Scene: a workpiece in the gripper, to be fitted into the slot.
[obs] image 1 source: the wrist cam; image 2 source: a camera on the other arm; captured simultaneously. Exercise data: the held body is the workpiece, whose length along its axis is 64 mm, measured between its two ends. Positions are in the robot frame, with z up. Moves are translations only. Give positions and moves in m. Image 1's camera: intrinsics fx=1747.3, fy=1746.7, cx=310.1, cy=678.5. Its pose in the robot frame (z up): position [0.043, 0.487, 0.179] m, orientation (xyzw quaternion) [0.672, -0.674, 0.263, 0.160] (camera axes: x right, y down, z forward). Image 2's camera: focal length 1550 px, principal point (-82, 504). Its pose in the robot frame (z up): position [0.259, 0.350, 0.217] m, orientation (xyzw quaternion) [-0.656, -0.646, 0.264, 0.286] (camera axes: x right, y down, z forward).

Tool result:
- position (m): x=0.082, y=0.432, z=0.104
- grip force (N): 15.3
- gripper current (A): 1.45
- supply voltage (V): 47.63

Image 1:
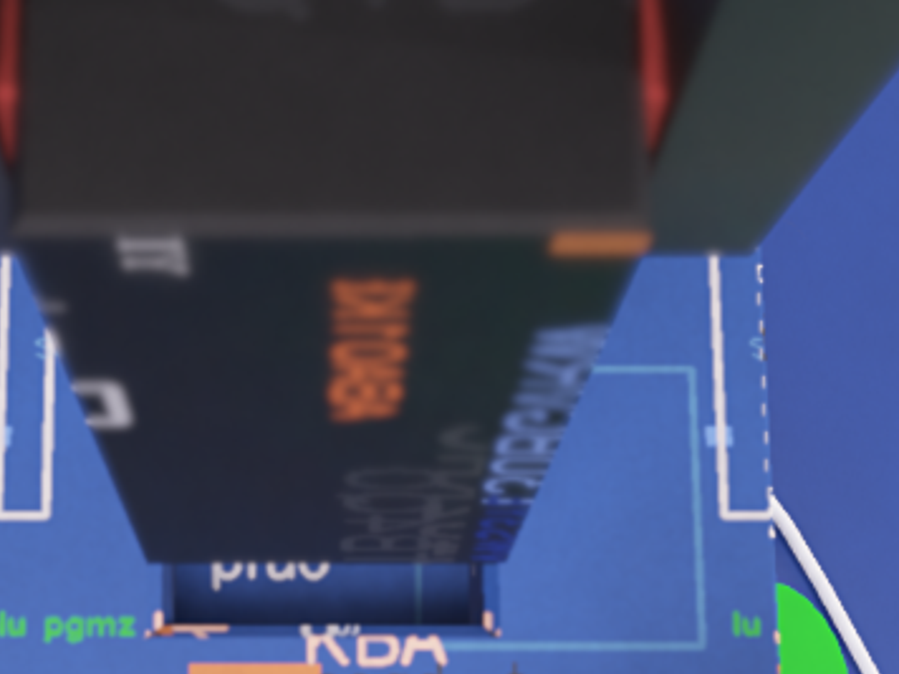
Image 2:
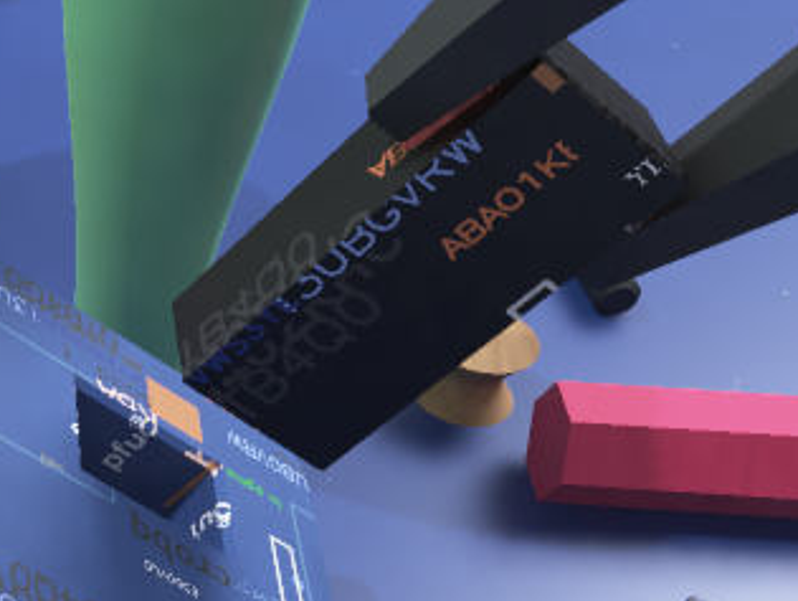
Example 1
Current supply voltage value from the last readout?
47.63 V
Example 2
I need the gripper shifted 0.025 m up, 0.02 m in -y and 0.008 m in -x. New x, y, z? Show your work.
Now at x=0.082, y=0.432, z=0.104
Move by x=-0.008, y=-0.020, z=0.025
x: 0.082 - 0.008 = 0.074
y: 0.432 - 0.020 = 0.412
z: 0.104 + 0.025 = 0.129
Final answer: x=0.074, y=0.412, z=0.129
